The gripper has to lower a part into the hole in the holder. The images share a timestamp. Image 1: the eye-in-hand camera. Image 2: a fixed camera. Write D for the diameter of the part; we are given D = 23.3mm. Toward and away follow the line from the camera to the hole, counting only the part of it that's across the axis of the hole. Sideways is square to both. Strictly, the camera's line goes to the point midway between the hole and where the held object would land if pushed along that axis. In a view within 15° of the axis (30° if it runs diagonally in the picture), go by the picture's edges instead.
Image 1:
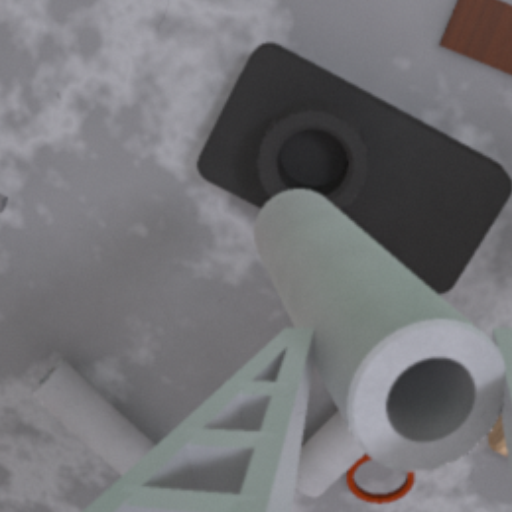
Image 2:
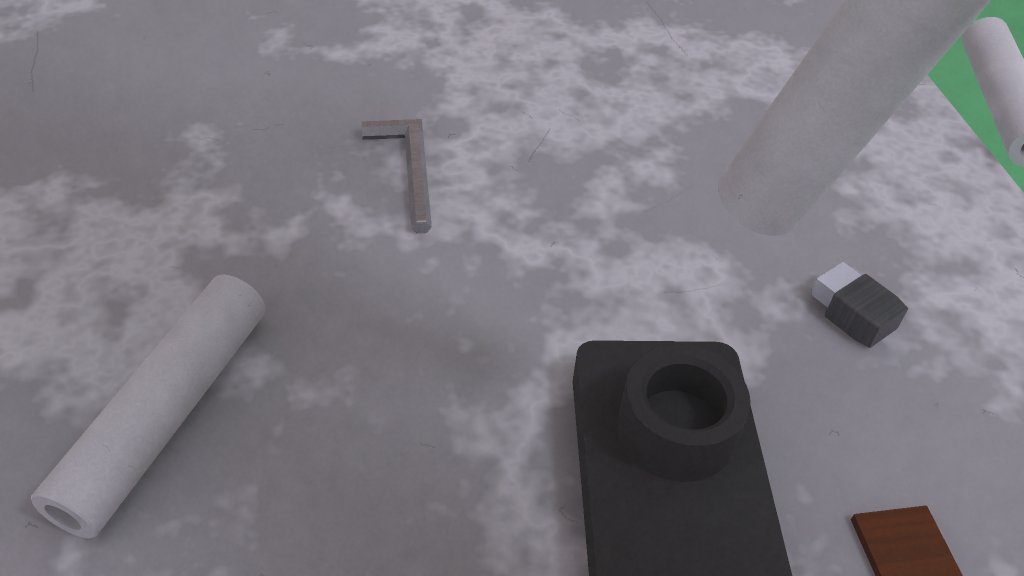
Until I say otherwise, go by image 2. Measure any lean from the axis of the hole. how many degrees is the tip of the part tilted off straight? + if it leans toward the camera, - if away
-3°
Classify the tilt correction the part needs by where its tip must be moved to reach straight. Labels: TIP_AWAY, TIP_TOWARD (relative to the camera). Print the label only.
TIP_TOWARD
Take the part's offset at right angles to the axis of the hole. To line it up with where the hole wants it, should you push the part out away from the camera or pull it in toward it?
Pull in
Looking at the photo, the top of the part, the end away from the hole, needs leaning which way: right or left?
left
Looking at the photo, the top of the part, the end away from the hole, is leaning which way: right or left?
right
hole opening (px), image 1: (312, 165)
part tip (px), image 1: (297, 233)
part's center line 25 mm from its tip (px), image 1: (317, 258)
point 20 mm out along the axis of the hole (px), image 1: (309, 181)
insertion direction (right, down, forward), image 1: [-0.07, -0.27, 0.96]
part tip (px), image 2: (759, 199)
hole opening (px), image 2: (688, 392)
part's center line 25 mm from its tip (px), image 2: (809, 134)
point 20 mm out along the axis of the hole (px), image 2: (699, 353)
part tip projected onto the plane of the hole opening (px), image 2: (699, 386)
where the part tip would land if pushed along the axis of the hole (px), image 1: (311, 152)
